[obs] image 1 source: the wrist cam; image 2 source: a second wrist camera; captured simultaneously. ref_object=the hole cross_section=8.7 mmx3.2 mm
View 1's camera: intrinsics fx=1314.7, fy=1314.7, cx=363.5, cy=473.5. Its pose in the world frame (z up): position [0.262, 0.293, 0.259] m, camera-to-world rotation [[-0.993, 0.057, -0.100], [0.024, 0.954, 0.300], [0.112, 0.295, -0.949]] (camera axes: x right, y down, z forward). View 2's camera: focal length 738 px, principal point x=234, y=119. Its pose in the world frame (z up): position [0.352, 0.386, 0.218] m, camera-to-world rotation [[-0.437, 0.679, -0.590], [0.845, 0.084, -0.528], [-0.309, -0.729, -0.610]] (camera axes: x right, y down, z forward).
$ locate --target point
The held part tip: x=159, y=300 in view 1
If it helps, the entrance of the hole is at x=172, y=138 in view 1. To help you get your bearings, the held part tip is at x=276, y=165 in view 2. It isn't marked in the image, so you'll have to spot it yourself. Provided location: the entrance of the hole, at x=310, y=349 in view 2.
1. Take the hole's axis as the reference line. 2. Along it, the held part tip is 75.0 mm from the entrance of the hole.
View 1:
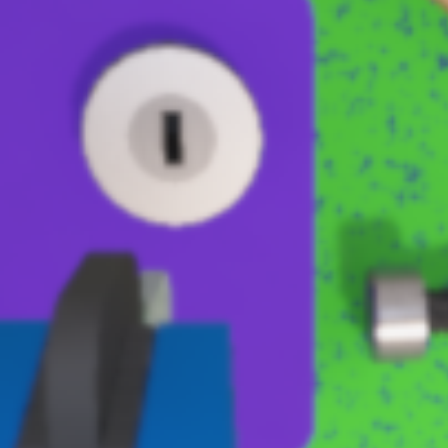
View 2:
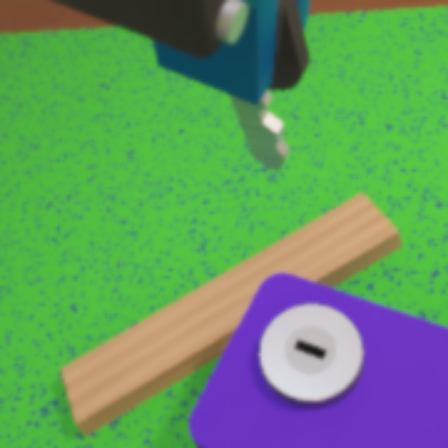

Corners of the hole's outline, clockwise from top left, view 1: x=160, y=110, x=181, y=110, x=184, y=166, x=163, y=166
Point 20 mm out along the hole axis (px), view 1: x=169, y=170
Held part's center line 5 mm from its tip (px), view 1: x=154, y=313
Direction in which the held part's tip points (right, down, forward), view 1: [-0.03, -0.40, 0.92]
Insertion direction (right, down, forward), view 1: [-0.11, -0.45, 0.89]
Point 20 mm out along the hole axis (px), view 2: x=302, y=310
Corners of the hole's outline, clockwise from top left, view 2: x=298, y=338, x=327, y=350, x=323, y=360, x=293, y=348
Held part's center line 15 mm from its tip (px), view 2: x=258, y=115
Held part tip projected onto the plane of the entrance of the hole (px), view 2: x=311, y=350
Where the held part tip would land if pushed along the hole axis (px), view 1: x=172, y=140
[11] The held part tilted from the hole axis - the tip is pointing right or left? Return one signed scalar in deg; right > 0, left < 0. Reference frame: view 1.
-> 5
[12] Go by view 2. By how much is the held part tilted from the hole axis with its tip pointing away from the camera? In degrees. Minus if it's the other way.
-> 2
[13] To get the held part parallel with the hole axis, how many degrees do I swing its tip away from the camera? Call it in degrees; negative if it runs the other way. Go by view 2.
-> -2
